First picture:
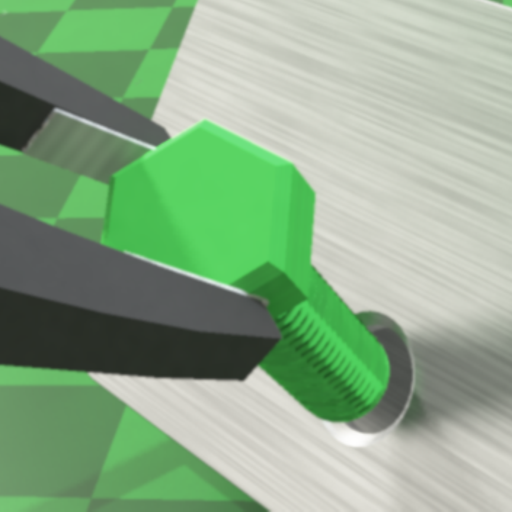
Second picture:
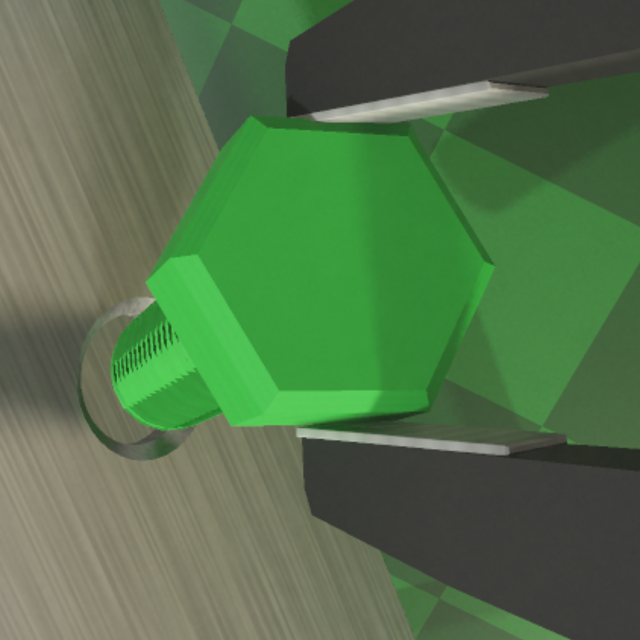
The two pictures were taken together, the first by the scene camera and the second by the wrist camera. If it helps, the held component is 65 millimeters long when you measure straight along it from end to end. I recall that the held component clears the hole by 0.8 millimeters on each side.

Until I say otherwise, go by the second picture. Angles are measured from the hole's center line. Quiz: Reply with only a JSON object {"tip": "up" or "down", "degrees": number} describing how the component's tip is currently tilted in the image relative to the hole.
{"tip": "down", "degrees": 7}
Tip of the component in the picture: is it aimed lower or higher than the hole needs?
lower
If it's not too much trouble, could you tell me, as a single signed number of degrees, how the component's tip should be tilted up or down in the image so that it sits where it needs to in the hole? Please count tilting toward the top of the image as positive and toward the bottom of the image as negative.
+7°
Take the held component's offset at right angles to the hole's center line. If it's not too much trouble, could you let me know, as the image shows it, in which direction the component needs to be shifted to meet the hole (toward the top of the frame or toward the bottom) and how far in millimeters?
Toward the bottom of the frame, 0.9 mm
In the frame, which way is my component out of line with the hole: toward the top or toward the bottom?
top
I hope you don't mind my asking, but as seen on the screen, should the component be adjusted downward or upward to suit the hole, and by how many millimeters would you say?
Downward, 0.9 mm
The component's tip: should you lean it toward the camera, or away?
toward
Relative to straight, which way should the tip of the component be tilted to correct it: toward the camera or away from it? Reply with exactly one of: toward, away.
toward
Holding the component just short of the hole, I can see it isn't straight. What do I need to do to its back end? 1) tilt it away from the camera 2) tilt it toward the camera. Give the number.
1
